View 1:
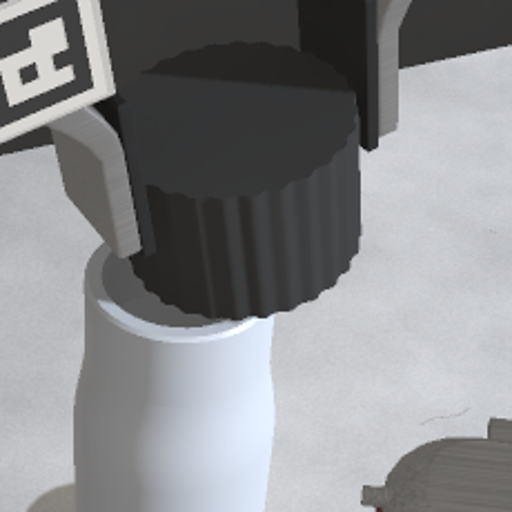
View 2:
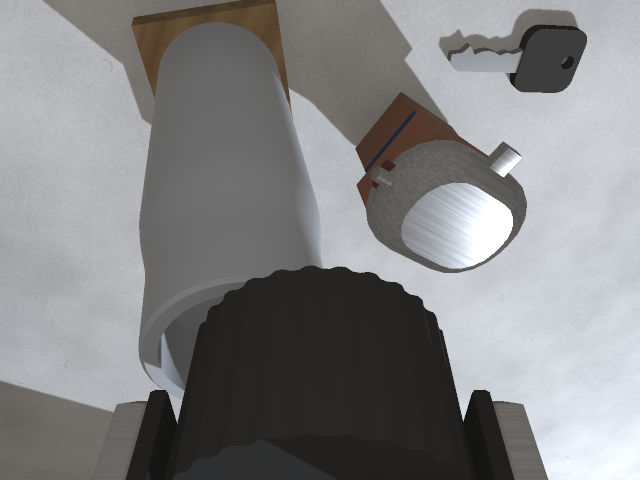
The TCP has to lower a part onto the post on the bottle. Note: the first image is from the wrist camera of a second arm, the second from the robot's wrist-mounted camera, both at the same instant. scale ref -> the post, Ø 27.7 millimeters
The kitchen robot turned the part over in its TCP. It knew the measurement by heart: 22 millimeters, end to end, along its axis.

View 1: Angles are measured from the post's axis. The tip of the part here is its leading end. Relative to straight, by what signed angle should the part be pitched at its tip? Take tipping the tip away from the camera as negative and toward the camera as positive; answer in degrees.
+5°
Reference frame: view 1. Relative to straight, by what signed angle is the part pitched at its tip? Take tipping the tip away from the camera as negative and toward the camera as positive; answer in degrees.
-5°
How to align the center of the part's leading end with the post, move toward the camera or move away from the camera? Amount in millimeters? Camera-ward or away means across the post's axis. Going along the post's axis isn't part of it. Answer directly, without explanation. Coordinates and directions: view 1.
6 mm toward
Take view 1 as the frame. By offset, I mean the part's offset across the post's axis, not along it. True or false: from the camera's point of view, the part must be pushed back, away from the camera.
False
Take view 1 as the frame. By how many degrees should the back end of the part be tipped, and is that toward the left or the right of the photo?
8°, toward the right.
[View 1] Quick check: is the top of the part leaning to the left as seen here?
Yes.
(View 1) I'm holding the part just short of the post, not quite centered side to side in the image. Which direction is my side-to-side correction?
Leftward.
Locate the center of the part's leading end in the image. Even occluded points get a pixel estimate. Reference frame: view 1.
x=243, y=236
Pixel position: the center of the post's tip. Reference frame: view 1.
x=181, y=275
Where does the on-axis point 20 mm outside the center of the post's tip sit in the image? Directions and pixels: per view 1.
x=187, y=157
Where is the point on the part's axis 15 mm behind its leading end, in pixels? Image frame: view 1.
x=234, y=155
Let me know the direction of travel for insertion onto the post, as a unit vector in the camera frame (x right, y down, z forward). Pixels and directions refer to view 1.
[-0.04, 0.73, 0.68]
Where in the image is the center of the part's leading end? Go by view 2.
x=320, y=356
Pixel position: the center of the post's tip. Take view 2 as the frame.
x=242, y=351
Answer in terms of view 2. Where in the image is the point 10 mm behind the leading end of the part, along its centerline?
x=320, y=421
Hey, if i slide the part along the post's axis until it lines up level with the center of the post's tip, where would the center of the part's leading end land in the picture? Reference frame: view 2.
x=316, y=339
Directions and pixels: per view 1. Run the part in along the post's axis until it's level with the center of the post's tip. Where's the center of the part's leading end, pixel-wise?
x=242, y=253
